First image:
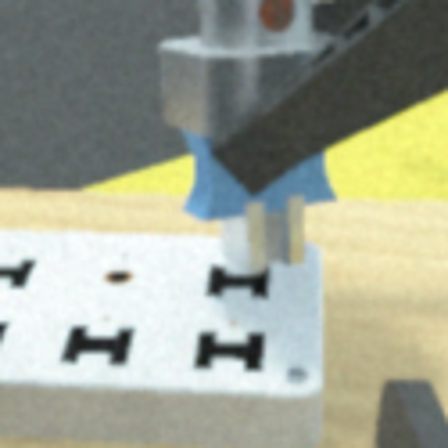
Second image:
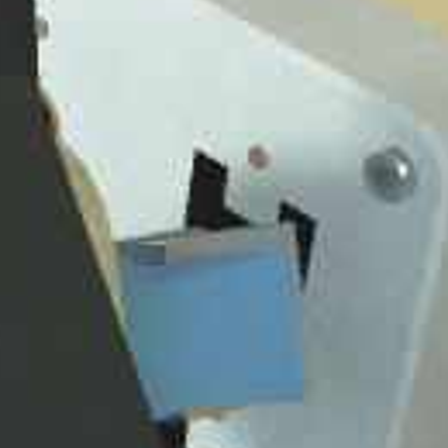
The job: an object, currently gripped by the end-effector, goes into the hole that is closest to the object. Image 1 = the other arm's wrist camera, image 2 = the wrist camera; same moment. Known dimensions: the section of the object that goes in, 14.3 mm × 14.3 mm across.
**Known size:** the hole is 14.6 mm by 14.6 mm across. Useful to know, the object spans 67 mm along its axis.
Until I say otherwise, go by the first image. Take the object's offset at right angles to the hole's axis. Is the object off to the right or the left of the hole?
It's off to the right.
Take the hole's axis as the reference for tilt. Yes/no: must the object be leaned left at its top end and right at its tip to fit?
no
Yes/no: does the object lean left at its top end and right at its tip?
yes
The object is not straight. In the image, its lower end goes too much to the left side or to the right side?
right
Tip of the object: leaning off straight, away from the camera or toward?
Toward
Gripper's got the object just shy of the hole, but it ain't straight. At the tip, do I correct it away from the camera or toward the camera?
Away
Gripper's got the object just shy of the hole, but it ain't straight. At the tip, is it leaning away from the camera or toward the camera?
Toward
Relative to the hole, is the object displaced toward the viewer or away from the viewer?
Toward the viewer
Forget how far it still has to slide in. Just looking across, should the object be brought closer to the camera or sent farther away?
farther away
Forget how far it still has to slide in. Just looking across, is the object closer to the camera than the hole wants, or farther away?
closer
